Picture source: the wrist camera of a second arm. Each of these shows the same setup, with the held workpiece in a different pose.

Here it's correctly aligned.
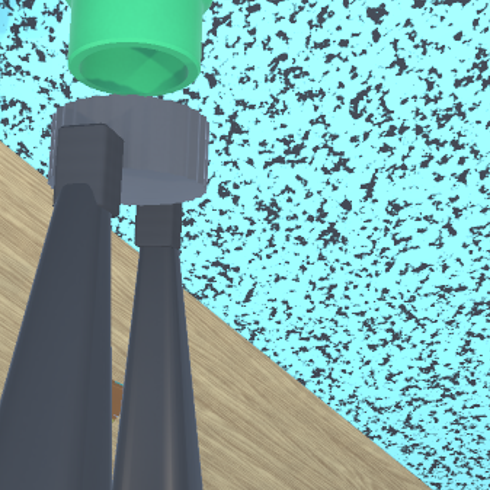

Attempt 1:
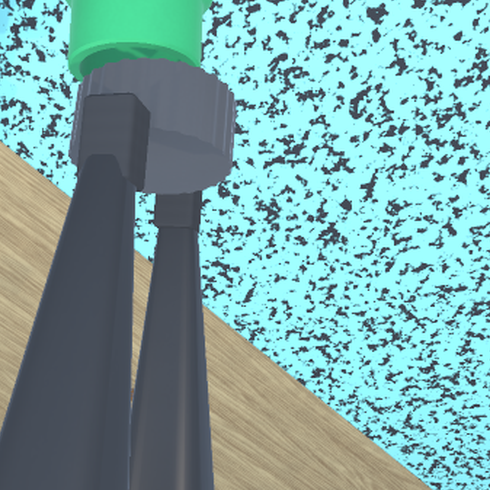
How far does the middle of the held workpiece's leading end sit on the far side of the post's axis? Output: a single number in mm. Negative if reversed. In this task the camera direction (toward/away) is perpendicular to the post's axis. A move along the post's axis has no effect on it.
-2.2
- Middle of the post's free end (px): (133, 72)
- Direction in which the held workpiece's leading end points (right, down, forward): [0.12, -0.95, 0.27]

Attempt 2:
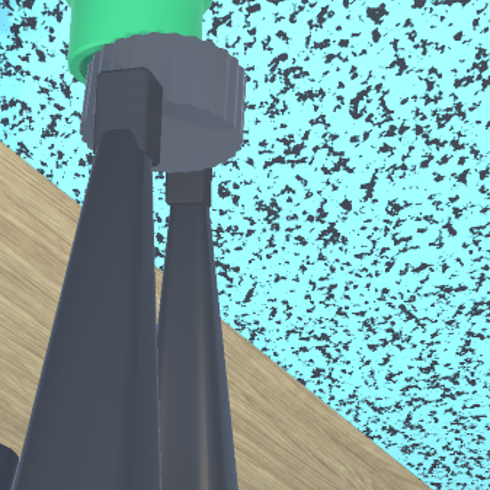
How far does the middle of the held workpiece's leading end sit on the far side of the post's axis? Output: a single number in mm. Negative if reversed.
-2.1
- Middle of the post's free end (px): (133, 72)
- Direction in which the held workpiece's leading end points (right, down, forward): [0.11, -0.96, 0.27]

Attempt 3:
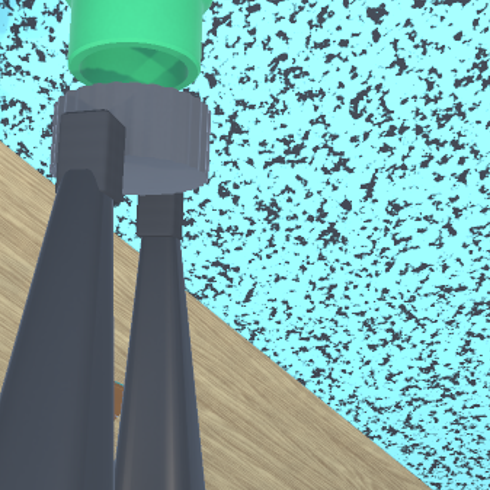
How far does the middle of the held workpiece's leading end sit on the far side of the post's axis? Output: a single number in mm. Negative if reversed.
-0.1
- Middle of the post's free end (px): (133, 72)
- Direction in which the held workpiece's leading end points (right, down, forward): [0.06, -0.99, 0.14]

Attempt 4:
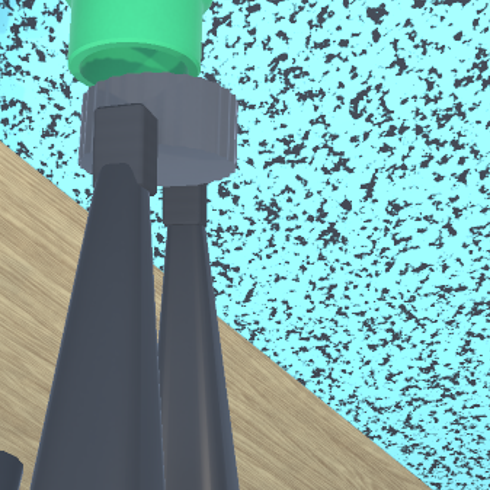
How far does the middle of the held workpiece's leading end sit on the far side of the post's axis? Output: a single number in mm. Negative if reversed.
0.9
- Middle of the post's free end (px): (133, 72)
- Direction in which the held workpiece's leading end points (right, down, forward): [0.06, -0.99, 0.14]

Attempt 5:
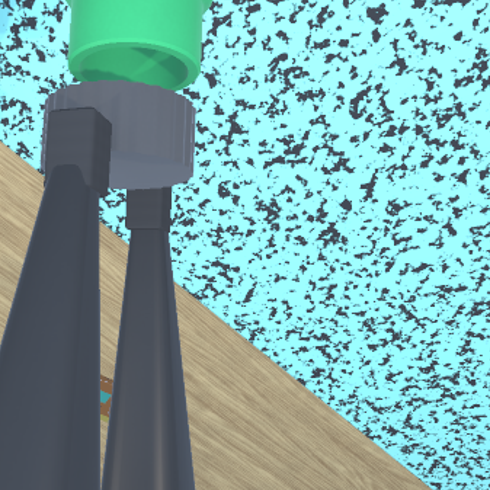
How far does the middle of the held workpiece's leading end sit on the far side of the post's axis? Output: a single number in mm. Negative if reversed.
4.0
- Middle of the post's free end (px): (133, 72)
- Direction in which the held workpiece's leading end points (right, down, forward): [0.05, -0.99, 0.14]

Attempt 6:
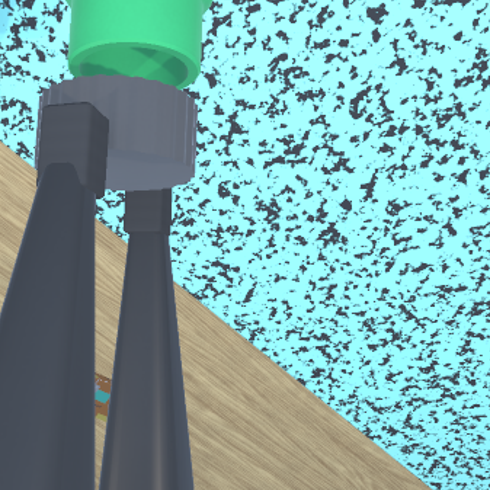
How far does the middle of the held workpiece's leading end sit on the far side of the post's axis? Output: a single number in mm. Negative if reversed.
-1.8
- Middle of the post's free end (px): (133, 72)
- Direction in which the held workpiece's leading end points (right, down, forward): [0.06, -0.99, 0.14]

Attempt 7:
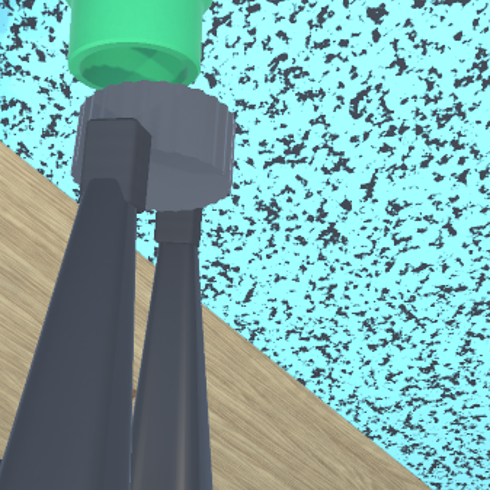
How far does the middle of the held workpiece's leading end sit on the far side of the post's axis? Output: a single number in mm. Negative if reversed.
0.4
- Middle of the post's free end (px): (133, 72)
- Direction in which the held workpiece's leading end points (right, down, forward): [0.11, -0.95, 0.28]
